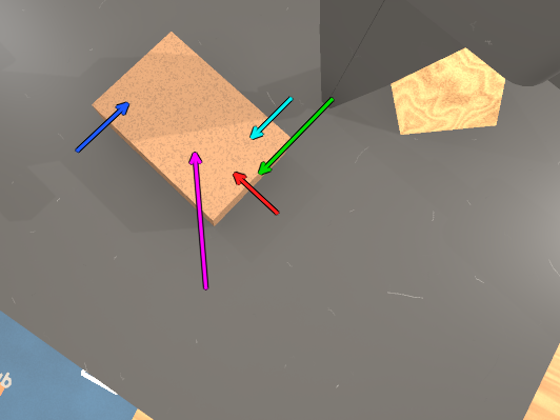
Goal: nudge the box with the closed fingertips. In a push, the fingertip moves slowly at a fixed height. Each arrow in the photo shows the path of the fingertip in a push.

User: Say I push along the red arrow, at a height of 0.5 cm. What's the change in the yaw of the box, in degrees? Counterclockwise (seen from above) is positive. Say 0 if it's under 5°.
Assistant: 0
